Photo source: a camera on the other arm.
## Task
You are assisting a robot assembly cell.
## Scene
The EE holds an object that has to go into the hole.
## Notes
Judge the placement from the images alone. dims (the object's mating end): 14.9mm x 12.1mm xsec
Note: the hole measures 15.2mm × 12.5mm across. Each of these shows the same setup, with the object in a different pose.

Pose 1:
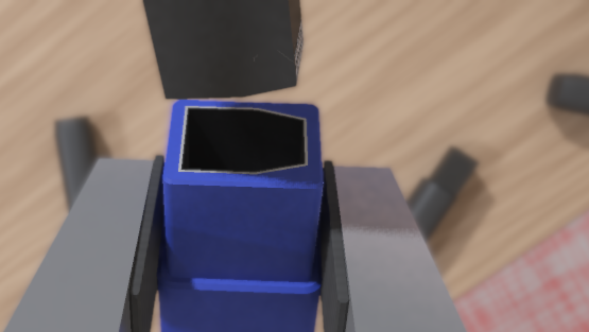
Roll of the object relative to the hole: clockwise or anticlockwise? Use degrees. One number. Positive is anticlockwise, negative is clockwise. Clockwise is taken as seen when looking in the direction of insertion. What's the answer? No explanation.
-7

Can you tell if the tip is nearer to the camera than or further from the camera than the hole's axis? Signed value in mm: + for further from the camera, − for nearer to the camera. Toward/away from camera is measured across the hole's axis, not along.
-1

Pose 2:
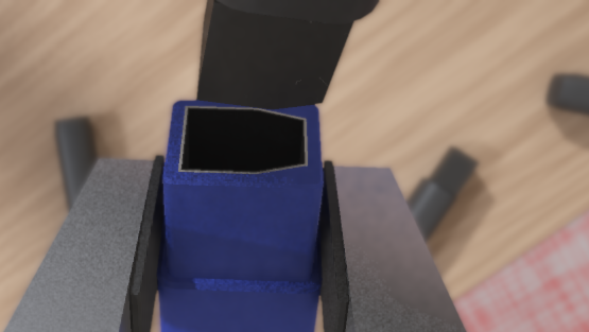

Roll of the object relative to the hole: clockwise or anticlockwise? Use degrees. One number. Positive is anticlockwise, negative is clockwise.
0

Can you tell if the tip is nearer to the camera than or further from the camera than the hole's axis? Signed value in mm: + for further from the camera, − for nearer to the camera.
1

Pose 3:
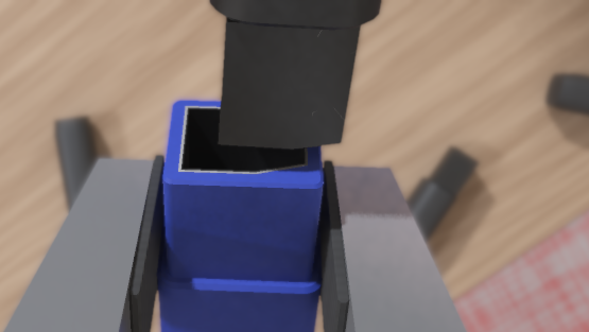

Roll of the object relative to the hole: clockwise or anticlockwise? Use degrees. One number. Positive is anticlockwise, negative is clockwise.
0

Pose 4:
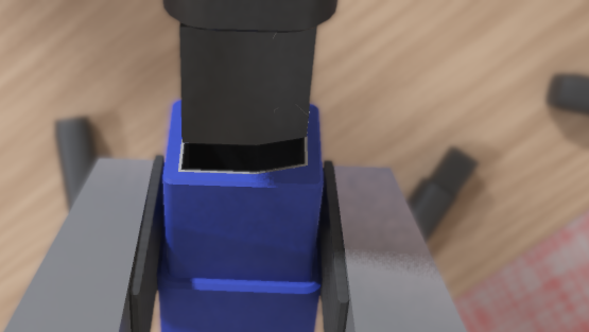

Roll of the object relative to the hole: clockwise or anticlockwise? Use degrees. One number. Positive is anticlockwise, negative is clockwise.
0

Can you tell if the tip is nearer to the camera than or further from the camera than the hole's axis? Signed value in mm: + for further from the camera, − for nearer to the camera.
0

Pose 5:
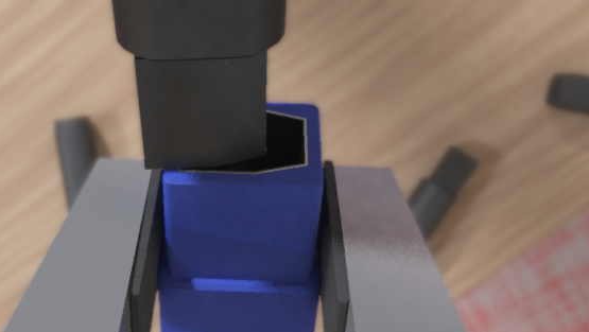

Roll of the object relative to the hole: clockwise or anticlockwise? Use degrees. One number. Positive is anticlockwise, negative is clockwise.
5

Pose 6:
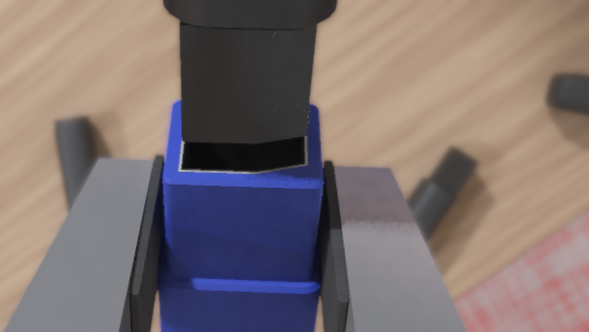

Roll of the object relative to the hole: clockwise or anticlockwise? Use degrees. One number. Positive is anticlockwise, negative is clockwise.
0

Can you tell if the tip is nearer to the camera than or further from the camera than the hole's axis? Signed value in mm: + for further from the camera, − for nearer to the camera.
0

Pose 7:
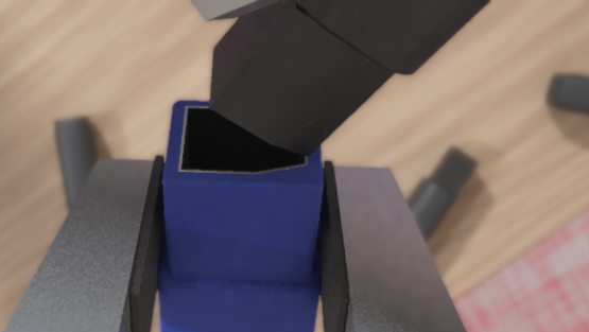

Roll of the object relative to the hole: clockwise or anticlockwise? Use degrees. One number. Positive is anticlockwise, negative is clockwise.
0

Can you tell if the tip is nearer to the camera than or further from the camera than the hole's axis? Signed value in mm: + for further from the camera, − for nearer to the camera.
0

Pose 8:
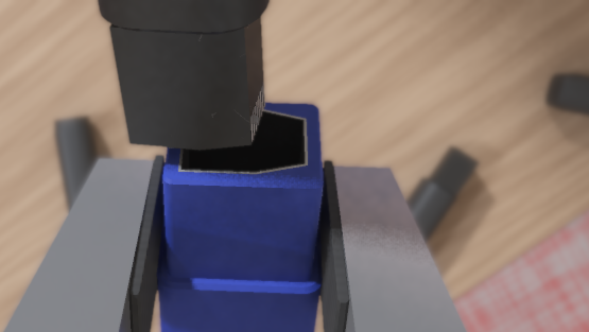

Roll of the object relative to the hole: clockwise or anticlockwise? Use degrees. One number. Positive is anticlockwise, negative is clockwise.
-11

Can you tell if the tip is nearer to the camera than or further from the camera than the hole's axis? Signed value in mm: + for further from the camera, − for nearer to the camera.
0
